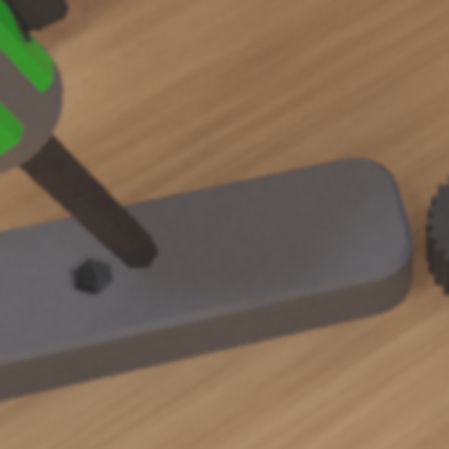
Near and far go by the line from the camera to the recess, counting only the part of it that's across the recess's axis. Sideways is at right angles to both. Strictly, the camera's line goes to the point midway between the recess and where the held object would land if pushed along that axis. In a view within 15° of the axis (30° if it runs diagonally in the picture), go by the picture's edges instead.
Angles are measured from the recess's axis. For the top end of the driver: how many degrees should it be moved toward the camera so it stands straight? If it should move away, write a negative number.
-8°
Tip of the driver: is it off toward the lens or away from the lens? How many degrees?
Away from the lens, 8°
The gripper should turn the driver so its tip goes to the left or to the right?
So the tip goes to the left.
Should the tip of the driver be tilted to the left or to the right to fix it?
The tip should be tilted to the left.
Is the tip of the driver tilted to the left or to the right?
The tip is tilted to the right.
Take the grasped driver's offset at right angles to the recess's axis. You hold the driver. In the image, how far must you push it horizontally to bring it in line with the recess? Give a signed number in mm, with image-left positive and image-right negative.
+8.9 mm
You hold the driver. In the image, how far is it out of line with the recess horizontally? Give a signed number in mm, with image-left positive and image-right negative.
-8.9 mm
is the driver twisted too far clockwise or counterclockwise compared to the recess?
counterclockwise
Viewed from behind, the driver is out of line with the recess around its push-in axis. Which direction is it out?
Counterclockwise
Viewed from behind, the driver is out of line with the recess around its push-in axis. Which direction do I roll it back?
Clockwise
